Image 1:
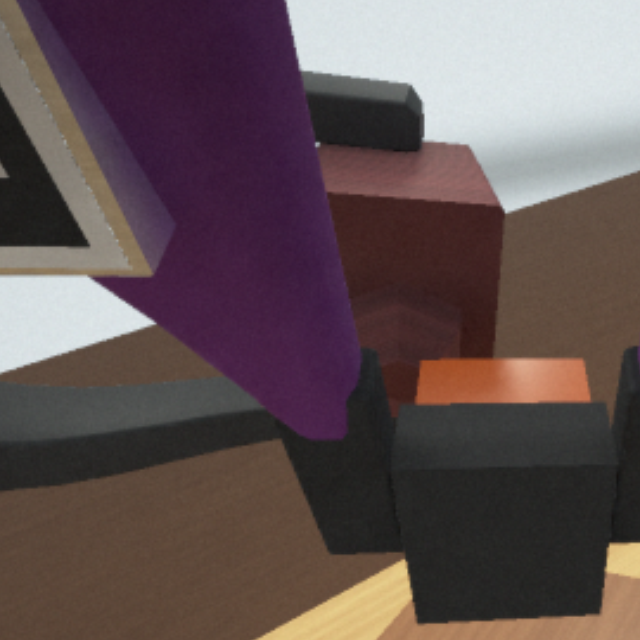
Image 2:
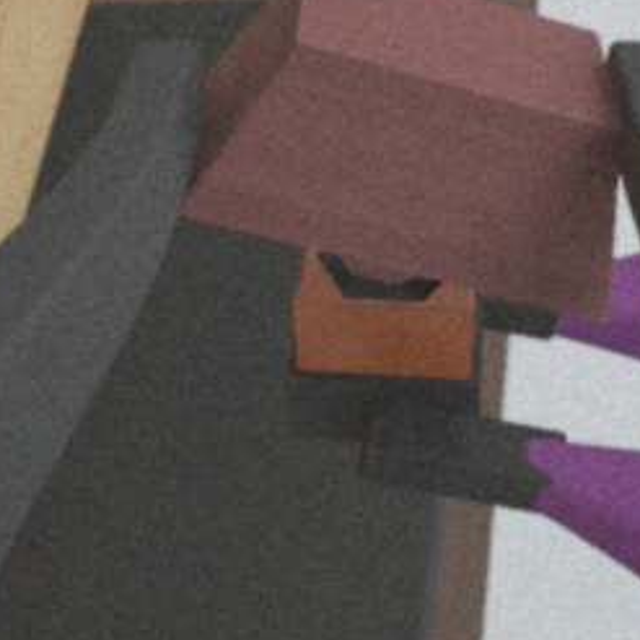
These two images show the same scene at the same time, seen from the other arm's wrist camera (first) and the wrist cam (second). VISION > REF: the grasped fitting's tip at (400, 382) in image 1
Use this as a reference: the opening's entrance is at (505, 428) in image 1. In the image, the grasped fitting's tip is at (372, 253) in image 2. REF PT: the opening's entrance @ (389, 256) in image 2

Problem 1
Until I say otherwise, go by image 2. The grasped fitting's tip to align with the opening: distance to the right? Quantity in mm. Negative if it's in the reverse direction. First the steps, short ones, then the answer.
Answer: Tip at (372, 253), opening at (389, 256)
Gap along the axis ≈ 13.4 mm
Pushed straight in, it lands at (373, 334)
Its miss has a component of 17.2 px to the left
Scale that way ≈ 7.19 px/mm
Offset = 17.2 / 7.19 = 2.4 mm
=> 2.4

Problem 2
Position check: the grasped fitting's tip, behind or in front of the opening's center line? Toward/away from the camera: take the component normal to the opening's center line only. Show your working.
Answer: Image 2: tip at (372, 253), opening at (389, 256)
Image 1: tip at (400, 382), opening at (505, 428)
Let g be the gap along the axis, d the offset away from image 2's camera, and s the offset to the right in image 2
s ≈ -2.4 mm
In image 2 it looks 0.4 mm out along the axis: 0.78 g + 0.62 d + 0.01 s = 0.4
In image 1 it looks -16.3 mm across the axis (right is positive): 1.0 d + 0.1 s = -16.3
Solving: g = 13.3 mm, d = -16.1 mm
=> In front

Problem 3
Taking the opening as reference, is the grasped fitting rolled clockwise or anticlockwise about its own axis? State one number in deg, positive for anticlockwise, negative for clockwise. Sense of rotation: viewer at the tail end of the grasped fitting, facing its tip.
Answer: 4

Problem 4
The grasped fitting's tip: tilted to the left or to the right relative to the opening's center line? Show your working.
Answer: Tip at (372, 253)
30 mm back along its center line: (448, 65)
If it were straight, that would be at (369, 49)
The difference has a component of 78.4 px to the right
At about 8.47 px/mm, that's 78.4 / 8.47 = 9.3 mm
Its tail end leans asin(9.3 / 30) = 18° that way, so its tip points to the left
=> Left

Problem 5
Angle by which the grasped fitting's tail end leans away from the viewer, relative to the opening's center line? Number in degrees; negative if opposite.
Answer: -3

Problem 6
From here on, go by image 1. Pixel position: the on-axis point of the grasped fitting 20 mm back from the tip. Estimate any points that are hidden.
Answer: (405, 289)

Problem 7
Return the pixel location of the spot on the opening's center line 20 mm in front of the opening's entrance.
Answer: (503, 354)

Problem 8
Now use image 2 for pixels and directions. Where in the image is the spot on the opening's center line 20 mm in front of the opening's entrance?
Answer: (389, 139)

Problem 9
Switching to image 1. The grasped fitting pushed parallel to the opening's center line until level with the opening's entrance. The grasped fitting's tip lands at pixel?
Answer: (392, 435)

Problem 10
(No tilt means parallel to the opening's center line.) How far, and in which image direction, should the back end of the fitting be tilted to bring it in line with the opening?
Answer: 3° to the right

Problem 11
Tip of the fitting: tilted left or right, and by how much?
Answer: Right by 3°
